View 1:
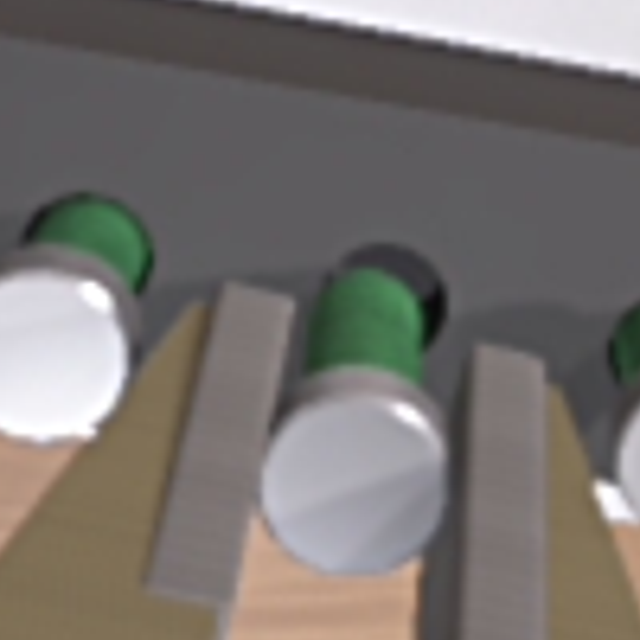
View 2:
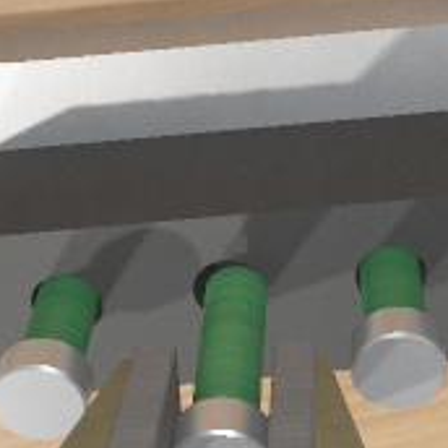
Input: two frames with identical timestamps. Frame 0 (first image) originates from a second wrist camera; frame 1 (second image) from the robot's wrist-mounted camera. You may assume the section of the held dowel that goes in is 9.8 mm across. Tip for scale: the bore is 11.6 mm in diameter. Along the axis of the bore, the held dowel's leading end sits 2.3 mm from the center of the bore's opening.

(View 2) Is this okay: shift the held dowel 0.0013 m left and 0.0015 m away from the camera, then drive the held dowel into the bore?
Not yet. Tilt the held dowel's rear end 2 deg towards the camera, pivoting on its tip. Then make that move, and push it straight in.
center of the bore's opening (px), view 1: [383, 304]
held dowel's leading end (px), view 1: [363, 322]
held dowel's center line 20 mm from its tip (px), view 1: [359, 394]
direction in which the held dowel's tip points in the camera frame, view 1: [-0.10, -0.27, 0.96]
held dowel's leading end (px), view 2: [236, 291]
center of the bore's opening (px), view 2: [228, 290]
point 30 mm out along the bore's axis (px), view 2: [216, 406]
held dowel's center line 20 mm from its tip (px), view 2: [229, 371]
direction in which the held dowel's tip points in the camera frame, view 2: [-0.04, -0.60, 0.80]
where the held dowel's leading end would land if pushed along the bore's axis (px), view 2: [237, 283]
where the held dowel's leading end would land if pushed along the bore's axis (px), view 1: [364, 313]
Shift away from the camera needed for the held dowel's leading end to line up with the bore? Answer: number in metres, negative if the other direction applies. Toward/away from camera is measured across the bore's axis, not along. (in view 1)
-0.0010
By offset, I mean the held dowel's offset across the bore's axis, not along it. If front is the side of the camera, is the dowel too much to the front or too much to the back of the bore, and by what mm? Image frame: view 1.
Too much to the back, 1.0 mm.
